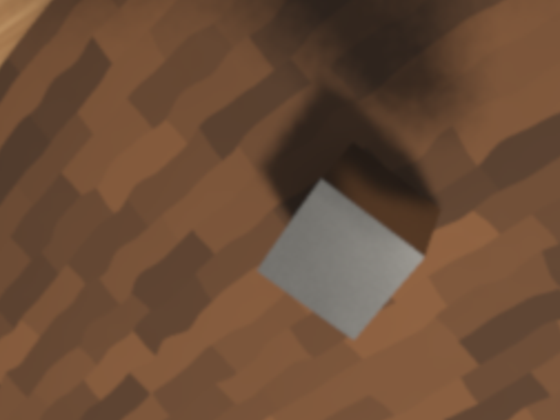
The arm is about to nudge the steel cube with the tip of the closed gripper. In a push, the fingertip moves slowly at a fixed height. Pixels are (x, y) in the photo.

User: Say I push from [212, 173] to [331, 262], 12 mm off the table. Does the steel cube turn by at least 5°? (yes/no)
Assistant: yes
